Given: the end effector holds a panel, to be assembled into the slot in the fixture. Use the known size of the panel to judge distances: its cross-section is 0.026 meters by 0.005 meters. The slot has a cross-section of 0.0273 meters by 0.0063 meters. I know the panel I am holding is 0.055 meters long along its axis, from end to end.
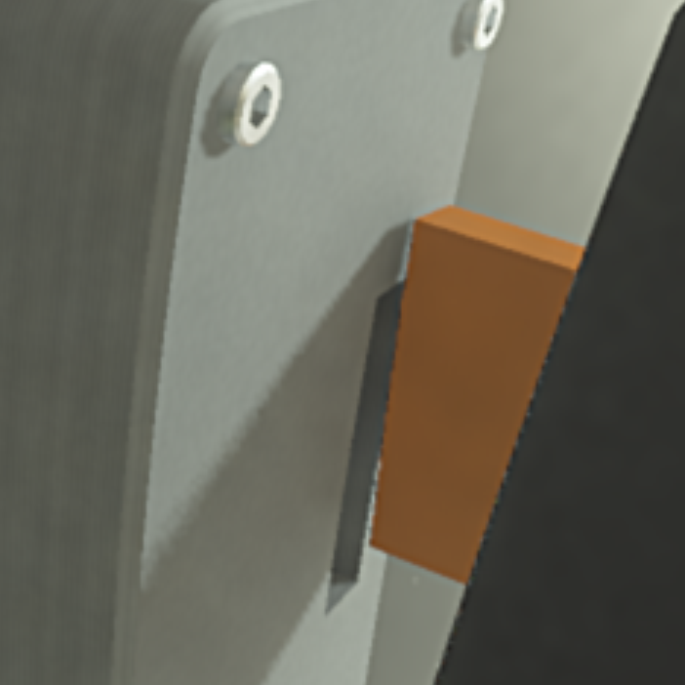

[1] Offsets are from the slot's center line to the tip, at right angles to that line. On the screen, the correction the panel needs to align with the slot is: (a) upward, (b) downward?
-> (b) downward
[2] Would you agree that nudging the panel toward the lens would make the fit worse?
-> Yes
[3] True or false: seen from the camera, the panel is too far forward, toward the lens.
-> True
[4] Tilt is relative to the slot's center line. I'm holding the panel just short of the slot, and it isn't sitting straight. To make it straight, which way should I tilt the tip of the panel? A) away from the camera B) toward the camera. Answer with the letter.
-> B
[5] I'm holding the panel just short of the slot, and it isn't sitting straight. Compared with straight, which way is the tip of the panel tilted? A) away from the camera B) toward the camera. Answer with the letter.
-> A
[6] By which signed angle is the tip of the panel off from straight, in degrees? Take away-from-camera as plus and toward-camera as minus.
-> +7°
